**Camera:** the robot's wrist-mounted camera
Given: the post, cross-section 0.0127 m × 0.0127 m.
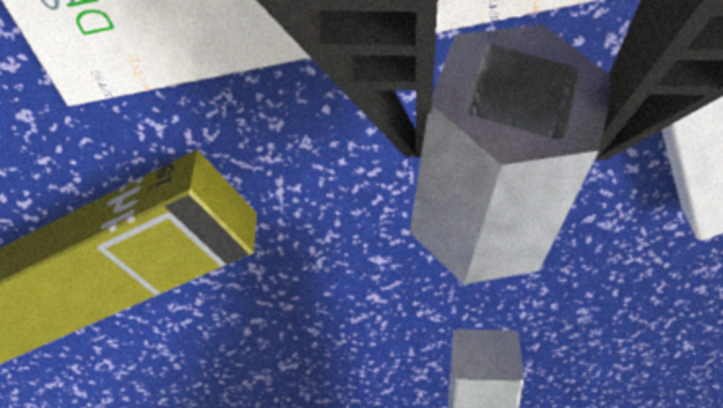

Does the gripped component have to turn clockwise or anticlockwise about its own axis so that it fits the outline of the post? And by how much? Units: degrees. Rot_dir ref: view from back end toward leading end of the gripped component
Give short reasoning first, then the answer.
Across its leading end, its midline runs from [420, 203] to [545, 240]
Matched to the post, that would run from [417, 217] to [546, 226]
So it's rolled about 15° clockwise
Final answer: anticlockwise, 15°
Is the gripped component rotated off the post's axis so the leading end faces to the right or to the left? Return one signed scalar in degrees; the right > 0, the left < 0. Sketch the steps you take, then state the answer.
Leading end at [482, 221]
30 mm back along its center line: [520, 101]
If it were straight, that would be at [498, 54]
The difference has a component of 26.6 px to the right
At about 7.31 px/mm, that's 26.6 / 7.31 = 3.6 mm
Its back end leans asin(3.6 / 30) = 7° that way, so its leading end points to the left
Final answer: -7
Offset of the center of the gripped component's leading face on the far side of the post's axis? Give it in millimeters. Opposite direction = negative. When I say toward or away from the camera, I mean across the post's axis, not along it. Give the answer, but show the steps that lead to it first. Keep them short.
Leading end at [482, 221], post at [487, 354]
Gap along the axis ≈ 27.0 mm
Pushed straight on, it lands at [472, 330]
Its miss has a component of 21.5 px further from the camera
Scale that way ≈ 3.82 px/mm
Offset = 21.5 / 3.82 = 5.6 mm
Final answer: 5.6
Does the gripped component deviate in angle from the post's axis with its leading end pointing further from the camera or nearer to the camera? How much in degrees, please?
further, 19°
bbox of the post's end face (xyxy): [453, 329, 524, 381]
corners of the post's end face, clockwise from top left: [453, 329], [518, 330], [524, 381], [454, 379]
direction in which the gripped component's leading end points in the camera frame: [-0.07, 0.46, 0.88]
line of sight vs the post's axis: 42°
